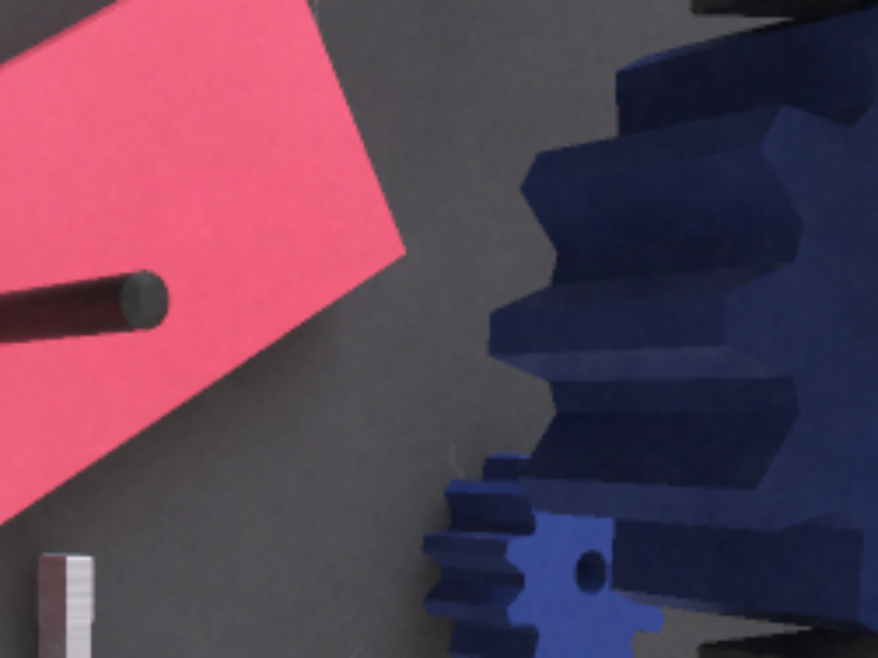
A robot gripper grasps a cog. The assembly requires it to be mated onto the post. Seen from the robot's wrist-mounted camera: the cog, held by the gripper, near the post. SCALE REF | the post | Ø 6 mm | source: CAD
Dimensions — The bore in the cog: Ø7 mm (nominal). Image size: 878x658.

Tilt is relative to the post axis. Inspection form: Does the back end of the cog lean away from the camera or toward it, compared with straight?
The back end leans 5.1° toward the camera.
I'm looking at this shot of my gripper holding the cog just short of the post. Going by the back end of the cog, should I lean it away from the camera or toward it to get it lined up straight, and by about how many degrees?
Away from the camera, 5.1°
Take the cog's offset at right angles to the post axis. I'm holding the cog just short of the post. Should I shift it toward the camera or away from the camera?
I should shift it away from the camera.
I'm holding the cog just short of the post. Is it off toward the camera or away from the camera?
It's off toward the camera.
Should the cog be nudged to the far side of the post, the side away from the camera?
Yes
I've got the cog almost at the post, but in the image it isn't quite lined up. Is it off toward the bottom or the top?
bottom
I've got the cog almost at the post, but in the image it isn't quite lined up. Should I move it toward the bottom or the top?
top
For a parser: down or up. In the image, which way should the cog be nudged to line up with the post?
up
